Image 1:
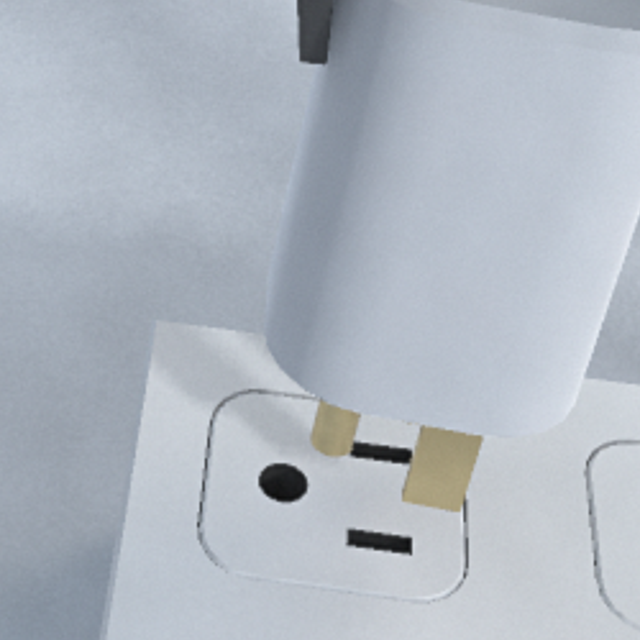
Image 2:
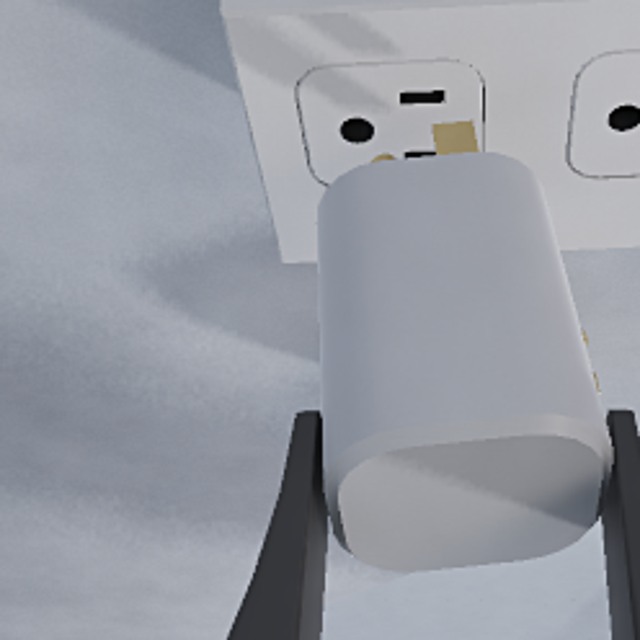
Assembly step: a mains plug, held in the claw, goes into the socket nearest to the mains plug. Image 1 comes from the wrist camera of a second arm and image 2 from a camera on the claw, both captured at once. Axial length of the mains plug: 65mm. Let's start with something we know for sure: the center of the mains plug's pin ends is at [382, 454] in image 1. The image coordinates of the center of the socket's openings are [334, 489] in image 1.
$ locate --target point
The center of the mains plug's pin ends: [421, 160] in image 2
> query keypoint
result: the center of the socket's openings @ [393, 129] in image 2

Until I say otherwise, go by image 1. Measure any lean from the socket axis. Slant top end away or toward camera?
toward
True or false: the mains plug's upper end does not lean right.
false
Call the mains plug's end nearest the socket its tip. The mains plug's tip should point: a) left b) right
b
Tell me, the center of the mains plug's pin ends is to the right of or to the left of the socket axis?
Right
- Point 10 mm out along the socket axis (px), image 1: [346, 429]
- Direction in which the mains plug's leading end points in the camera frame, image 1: [-0.15, 0.87, 0.48]
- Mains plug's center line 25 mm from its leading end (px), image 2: [437, 269]
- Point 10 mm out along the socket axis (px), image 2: [393, 172]
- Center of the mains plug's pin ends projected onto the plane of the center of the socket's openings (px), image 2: [420, 129]
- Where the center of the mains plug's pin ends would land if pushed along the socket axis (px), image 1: [373, 497]
